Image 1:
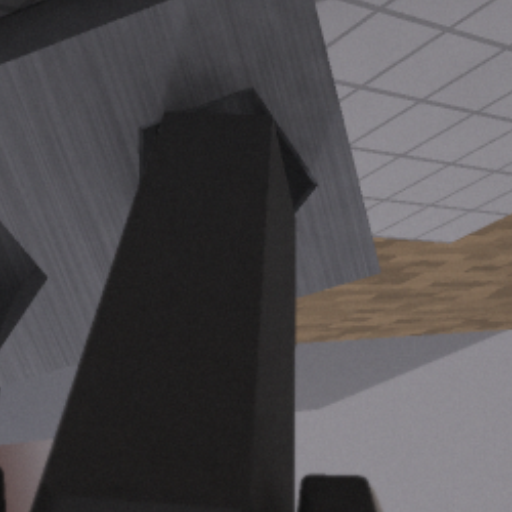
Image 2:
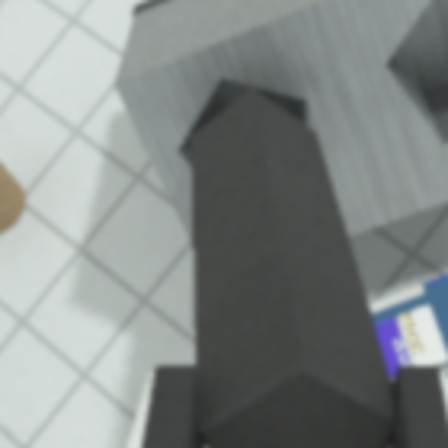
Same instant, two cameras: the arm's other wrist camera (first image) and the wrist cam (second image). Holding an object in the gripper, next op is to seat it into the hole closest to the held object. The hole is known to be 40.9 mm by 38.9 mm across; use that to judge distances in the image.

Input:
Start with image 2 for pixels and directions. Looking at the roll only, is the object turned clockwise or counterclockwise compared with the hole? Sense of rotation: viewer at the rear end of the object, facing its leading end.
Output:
Clockwise
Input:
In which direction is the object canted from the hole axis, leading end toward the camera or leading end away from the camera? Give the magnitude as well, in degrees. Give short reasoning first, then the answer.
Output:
If it were straight, the object would be seen about 22° from end-on
It's seen about 22° from end-on
Its rear end leans 22 - 22 = 0°
=> 0°
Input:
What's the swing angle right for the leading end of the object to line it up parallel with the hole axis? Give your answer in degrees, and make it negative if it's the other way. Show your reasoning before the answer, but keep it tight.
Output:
Leading end at [254, 152]
50 mm back along its center line: [265, 222]
If it were straight, that would be at [256, 226]
The difference has a component of 8.3 px right
At about 3.74 px/mm, that's 8.3 / 3.74 = 2.2 mm
Its rear end leans asin(2.2 / 50) = 3° that way, so its leading end points left
=> +3
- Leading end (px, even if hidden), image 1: [214, 185]
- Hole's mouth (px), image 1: [219, 185]
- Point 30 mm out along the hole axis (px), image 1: [217, 231]
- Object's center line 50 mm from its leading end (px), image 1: [198, 273]
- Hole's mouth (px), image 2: [250, 146]
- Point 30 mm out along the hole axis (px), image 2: [251, 187]
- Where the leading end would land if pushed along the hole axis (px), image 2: [253, 149]
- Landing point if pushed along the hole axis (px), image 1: [214, 181]
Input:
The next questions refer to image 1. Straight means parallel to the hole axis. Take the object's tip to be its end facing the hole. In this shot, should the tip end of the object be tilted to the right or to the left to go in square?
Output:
It should be tilted to the left.
